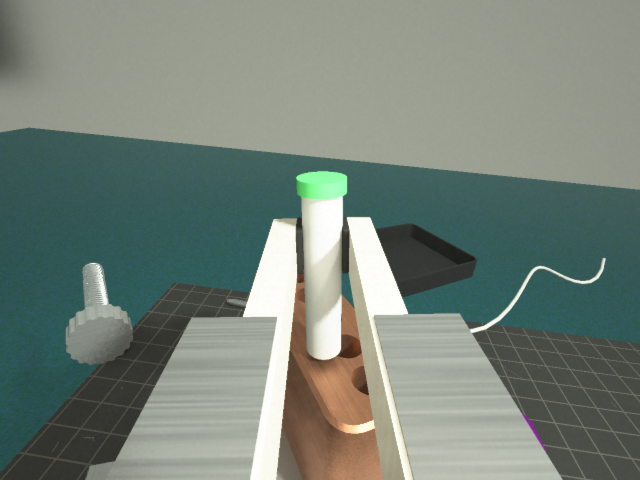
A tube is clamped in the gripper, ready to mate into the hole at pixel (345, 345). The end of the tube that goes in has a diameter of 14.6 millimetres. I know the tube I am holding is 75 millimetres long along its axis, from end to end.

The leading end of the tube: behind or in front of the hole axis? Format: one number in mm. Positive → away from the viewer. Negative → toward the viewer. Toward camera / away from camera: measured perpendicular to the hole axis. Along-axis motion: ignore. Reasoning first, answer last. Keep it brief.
Tip at (323, 349), hole at (345, 345)
Gap along the axis ≈ 2.8 mm
Pushed straight in, it lands at (323, 354)
Its miss has a component of 11.4 px toward the viewer
Scale that way ≈ 1.59 px/mm
Offset = 11.4 / 1.59 = 7.2 mm
=> -7.2

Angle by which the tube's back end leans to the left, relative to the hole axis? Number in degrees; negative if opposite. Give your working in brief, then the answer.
Tip at (323, 349)
50 mm back along its center line: (322, 242)
If it were straight, that would be at (334, 245)
The difference has a component of 12.5 px to the left
At about 2.69 px/mm, that's 12.5 / 2.69 = 4.6 mm
Its back end leans asin(4.6 / 50) = 5° that way, so its tip points to the right
=> 5

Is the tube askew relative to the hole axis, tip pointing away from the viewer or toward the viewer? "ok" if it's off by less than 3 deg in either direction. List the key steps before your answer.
If it were straight, the tube would be seen about 48° from end-on
It's seen about 49° from end-on
Its back end leans 49 - 48 = 1° away from the viewer, so its tip points toward the viewer
=> ok

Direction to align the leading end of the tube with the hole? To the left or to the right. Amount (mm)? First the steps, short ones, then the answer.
Tip at (323, 349), hole at (345, 345)
Gap along the axis ≈ 2.8 mm
Pushed straight in, it lands at (323, 354)
Its miss has a component of 21.5 px to the left
Scale that way ≈ 2.27 px/mm
Offset = 21.5 / 2.27 = 9.5 mm
=> Right, 9.5 mm

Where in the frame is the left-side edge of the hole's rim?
(328, 343)

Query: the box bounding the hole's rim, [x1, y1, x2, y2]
[328, 334, 362, 358]

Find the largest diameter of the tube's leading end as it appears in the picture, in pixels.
31 px

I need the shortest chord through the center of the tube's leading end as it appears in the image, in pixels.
21 px

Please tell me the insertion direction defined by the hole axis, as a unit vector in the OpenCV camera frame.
[-0.08, 0.90, 0.43]

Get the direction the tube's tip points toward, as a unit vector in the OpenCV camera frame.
[0.01, 0.92, 0.40]

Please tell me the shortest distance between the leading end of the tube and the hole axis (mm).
11.9 mm
